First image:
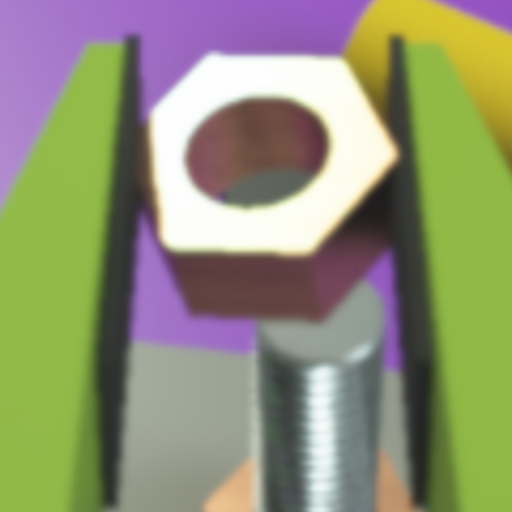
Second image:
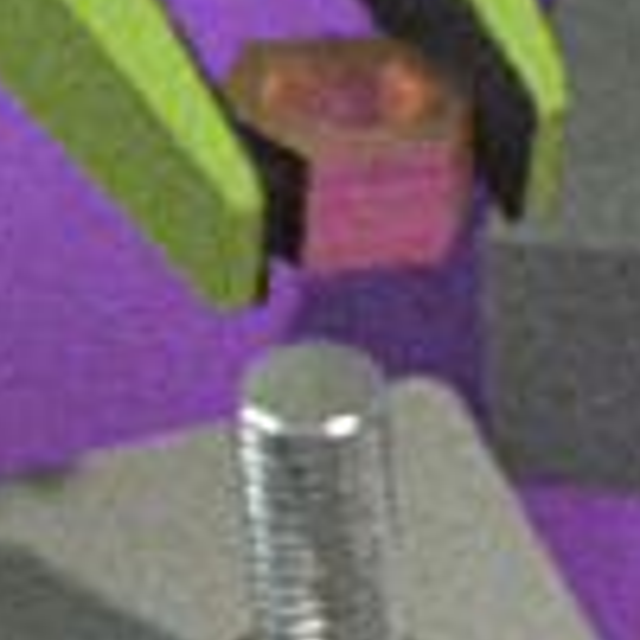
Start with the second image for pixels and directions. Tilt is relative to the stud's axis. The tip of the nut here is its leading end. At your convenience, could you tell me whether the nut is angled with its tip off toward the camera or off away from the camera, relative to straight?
Toward
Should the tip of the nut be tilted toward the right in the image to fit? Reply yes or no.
yes
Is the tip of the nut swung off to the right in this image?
No.
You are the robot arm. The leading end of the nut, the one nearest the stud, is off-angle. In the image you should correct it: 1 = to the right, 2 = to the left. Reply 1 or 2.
1
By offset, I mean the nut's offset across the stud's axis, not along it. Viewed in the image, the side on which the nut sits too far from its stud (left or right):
Right
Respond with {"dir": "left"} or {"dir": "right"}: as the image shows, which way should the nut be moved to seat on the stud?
{"dir": "left"}
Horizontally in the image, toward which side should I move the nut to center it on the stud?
The left.
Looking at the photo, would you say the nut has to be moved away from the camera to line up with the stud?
No
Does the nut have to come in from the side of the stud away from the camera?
Yes
